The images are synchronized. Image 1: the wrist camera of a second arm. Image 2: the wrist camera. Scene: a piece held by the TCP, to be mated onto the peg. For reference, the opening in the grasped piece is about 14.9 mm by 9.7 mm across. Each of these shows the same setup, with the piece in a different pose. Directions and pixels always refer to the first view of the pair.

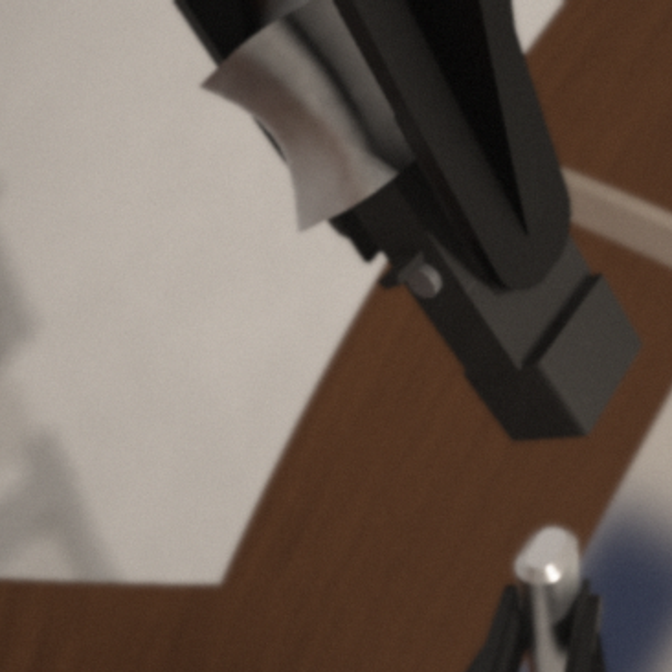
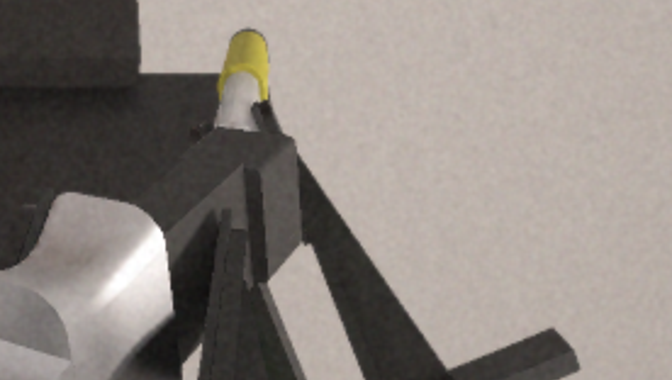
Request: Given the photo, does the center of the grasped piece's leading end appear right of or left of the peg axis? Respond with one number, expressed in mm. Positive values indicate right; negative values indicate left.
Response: +6.1

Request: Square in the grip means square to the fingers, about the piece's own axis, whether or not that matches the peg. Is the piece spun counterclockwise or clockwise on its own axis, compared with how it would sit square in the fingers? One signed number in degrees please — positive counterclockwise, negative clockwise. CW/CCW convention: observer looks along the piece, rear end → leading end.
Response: +10

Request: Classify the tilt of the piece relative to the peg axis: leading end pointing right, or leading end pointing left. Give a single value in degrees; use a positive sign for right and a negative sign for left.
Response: +28
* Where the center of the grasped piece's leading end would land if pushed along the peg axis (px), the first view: (581,545)

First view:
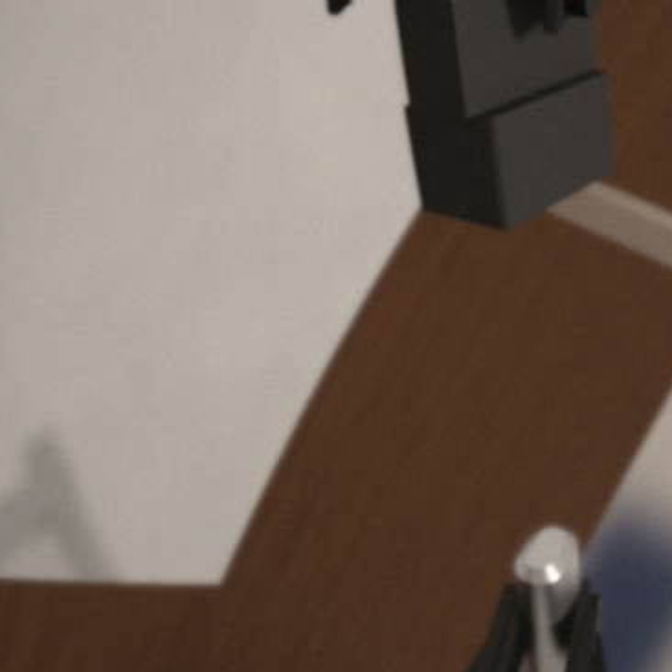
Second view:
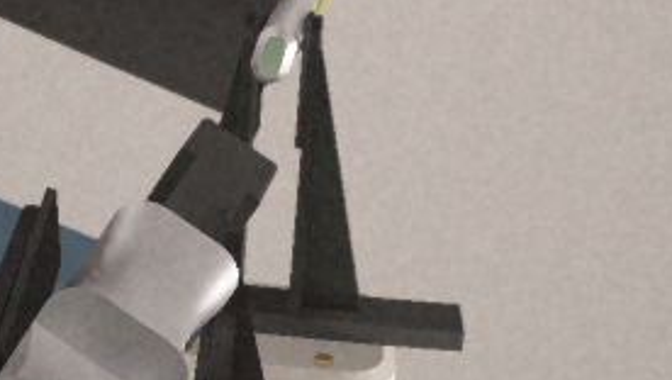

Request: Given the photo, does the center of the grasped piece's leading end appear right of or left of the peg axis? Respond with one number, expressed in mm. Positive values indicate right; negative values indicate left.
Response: -1.2

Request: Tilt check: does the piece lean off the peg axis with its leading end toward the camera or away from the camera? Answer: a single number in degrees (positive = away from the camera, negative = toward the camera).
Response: +2

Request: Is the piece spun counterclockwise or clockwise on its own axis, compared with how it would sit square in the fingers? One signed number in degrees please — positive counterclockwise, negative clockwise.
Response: -27

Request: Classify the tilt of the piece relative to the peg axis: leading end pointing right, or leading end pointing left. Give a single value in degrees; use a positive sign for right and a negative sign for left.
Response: +5
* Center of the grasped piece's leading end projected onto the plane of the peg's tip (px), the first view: (540,559)

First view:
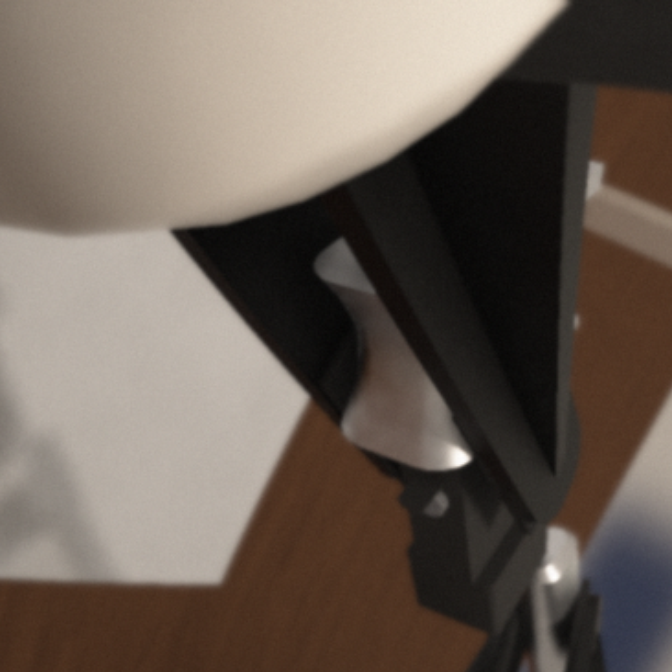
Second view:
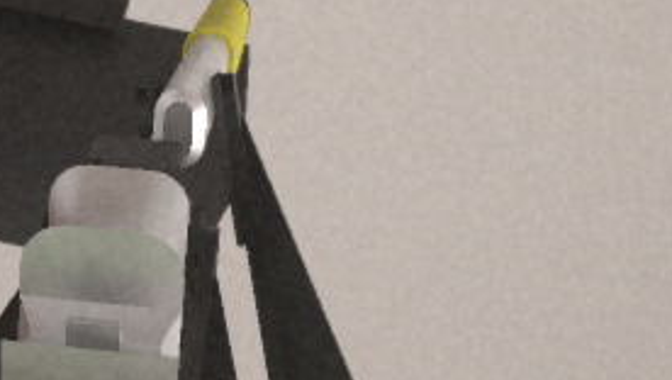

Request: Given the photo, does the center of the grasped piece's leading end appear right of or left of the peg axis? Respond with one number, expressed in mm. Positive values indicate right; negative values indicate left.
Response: -11.0

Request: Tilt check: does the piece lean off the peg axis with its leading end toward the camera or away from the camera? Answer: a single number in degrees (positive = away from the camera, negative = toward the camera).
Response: +4

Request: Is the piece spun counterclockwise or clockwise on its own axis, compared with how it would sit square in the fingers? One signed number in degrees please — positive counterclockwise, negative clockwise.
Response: 0

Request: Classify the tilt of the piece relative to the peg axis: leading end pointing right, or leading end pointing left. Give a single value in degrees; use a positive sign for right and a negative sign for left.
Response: -3
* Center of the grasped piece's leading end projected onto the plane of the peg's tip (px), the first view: (484,583)

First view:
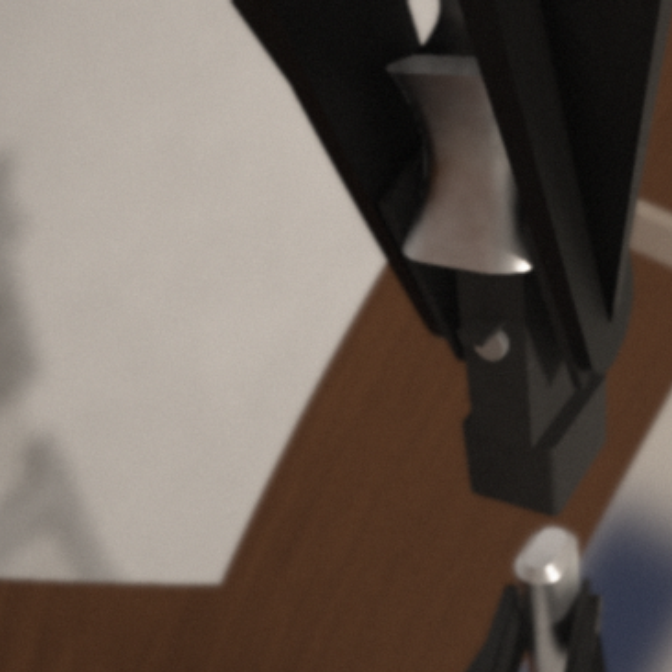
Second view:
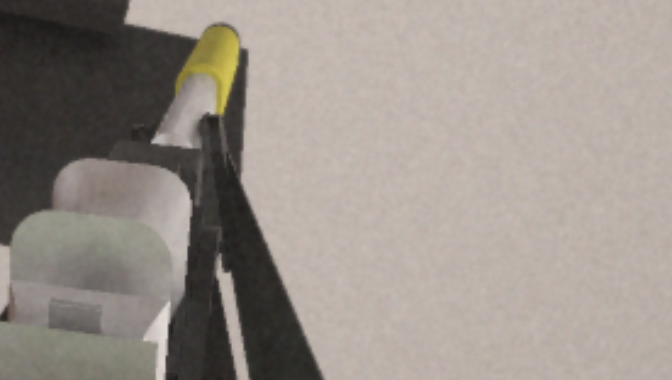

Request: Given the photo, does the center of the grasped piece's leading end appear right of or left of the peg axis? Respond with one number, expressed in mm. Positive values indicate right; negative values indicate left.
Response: 0.0

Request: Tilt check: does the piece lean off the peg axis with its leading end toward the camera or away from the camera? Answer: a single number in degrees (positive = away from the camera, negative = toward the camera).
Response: 0

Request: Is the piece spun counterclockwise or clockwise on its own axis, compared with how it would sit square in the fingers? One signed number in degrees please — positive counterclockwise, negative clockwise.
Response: 0

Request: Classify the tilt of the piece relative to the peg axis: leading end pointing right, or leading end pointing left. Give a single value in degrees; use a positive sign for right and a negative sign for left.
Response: 0
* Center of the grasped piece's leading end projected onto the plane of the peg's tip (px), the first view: (546,547)

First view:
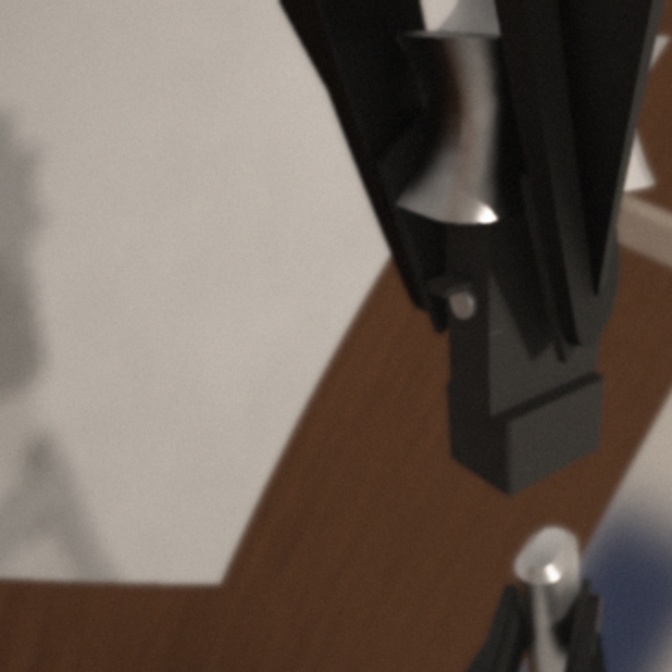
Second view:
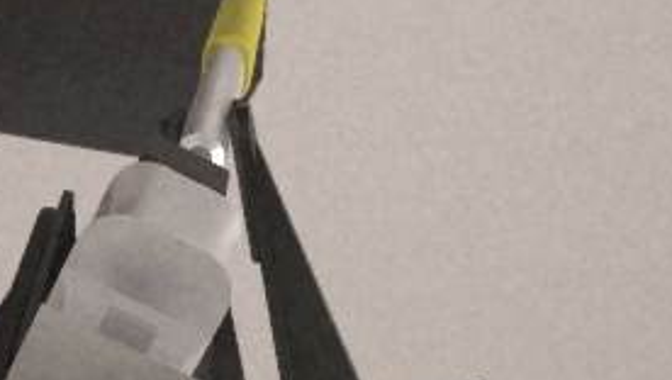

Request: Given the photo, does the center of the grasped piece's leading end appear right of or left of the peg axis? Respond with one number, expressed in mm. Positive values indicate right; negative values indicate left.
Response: -2.2

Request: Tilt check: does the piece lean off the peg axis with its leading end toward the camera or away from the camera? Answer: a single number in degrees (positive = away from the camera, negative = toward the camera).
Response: -6

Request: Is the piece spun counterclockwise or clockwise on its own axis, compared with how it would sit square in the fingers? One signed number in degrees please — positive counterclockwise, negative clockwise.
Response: -21

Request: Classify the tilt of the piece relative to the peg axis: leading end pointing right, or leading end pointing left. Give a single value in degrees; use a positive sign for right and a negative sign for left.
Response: -4
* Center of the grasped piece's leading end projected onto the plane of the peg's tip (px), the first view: (532,535)
